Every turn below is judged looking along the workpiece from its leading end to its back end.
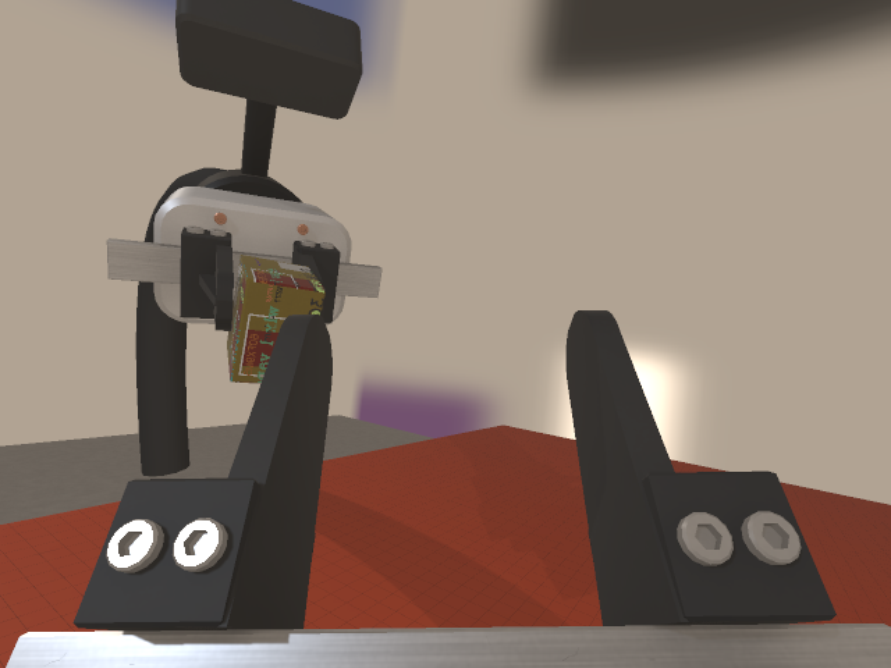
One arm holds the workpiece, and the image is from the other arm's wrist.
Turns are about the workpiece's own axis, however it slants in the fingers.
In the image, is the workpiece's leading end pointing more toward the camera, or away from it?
Toward
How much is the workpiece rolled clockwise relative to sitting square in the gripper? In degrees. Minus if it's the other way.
5
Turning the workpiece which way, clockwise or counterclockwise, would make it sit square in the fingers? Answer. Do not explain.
Counterclockwise
